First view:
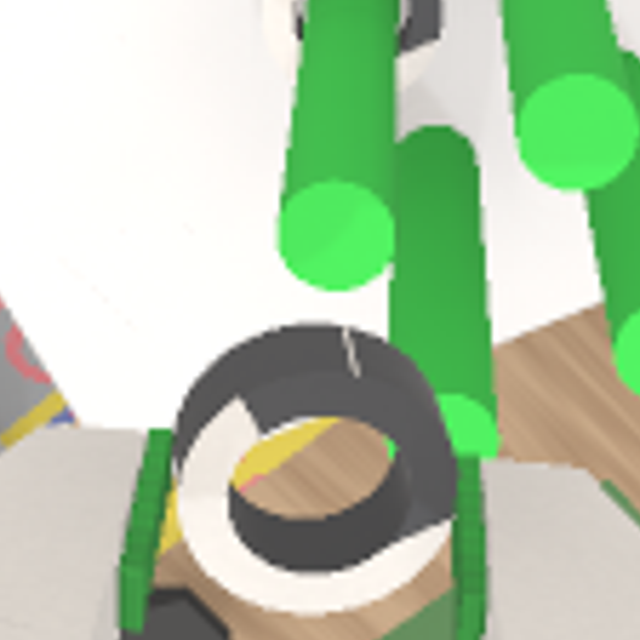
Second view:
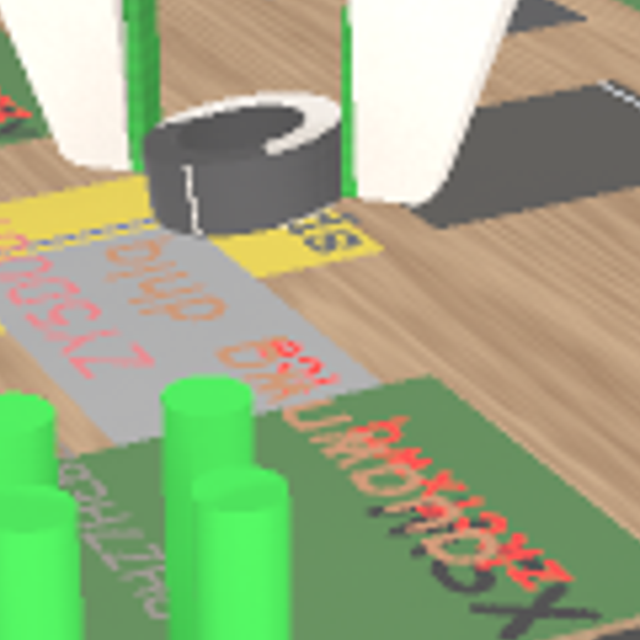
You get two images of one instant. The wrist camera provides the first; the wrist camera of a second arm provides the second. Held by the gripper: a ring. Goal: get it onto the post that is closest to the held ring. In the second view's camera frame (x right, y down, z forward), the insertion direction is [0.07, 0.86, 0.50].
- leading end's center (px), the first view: (308, 443)
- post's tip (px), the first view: (335, 237)
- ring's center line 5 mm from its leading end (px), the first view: (317, 482)
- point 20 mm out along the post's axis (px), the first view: (327, 357)
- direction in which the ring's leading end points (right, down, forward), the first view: [-0.16, -0.56, 0.81]
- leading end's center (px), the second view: (251, 199)
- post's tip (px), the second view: (239, 489)
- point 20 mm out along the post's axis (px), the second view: (237, 297)
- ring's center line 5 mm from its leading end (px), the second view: (242, 147)
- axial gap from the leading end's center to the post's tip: 2.90 cm
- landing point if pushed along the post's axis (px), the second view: (253, 482)
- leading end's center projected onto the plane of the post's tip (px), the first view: (324, 256)
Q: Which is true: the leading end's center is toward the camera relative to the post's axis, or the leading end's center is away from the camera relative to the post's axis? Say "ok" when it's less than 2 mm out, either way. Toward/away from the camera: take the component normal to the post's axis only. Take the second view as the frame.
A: ok
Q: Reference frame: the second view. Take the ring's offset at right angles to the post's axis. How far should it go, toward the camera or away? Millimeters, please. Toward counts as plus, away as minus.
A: +1.3 mm
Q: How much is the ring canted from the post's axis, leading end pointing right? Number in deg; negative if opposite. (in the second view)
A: 8
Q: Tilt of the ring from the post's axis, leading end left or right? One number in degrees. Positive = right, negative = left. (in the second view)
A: 8
